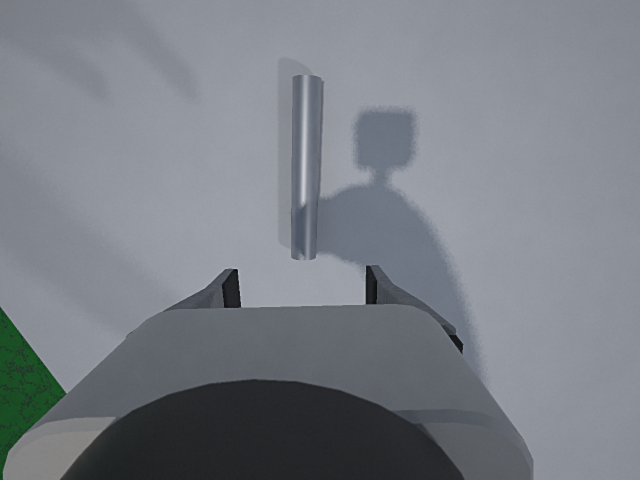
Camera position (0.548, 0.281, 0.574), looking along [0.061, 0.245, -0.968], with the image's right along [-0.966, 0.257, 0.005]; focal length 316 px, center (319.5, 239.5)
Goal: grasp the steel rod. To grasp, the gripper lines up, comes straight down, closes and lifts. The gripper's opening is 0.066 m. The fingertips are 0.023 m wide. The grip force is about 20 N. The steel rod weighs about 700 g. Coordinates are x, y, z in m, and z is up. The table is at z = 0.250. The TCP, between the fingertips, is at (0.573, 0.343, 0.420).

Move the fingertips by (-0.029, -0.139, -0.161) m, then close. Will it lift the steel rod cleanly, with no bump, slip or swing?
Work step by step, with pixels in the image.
Open fingertips: (263, 72) and (336, 70)
Their height above the table: 0.009 m
Way in: clear.
The fingers overlap it by 0.017 m from their tips.
Width at the pads: 0.025 m
Once gripped, the pads press on it head-on.
Weight: about 700 g
Center of mass: (305, 173), 0.083 m horizontally from the middle of where it's gripped
That's more twist than the pads can resist.
Answer: No.
